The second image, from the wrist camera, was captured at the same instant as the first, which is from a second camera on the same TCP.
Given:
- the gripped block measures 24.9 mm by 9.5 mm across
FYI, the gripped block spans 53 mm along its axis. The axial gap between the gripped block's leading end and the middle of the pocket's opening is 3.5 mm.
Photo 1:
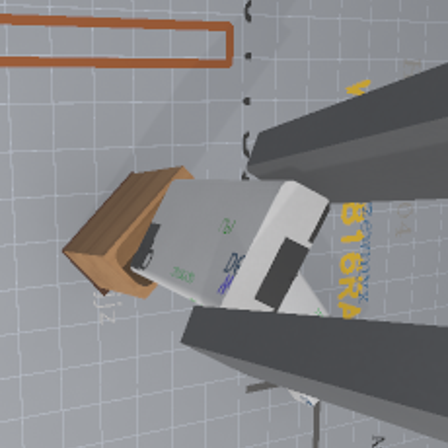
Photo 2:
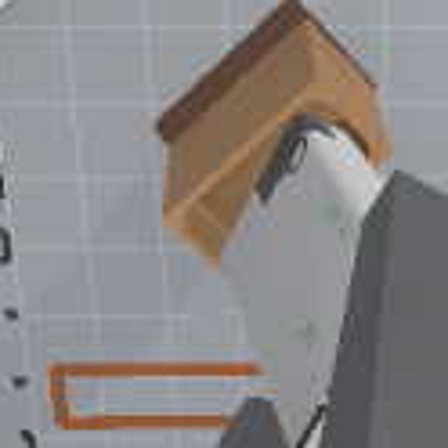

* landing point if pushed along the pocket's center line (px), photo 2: (283, 189)
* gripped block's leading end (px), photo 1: (167, 231)
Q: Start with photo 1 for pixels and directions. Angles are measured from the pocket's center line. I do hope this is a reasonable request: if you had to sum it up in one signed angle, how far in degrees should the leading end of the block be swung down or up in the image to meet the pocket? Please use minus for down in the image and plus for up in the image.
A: -4°
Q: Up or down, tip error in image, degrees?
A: Up 4°
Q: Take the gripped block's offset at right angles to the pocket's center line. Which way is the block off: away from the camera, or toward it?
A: toward
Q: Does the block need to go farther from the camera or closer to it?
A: Farther from the camera, by 1.1 mm.
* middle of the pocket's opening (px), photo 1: (164, 232)
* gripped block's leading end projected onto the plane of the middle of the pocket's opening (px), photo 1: (160, 231)
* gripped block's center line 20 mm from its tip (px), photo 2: (314, 255)
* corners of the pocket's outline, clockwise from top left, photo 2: (173, 220), (317, 90), (380, 153), (238, 277)
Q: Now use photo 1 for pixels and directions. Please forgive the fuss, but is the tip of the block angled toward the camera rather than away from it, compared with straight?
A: No
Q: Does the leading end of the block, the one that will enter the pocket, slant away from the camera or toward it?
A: away
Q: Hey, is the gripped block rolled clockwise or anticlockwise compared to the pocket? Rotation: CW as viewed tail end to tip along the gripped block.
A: anticlockwise
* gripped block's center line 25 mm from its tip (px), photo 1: (208, 241)
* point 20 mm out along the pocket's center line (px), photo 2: (281, 249)
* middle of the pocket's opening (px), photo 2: (276, 187)
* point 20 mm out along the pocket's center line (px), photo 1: (207, 233)
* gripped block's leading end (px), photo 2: (284, 199)
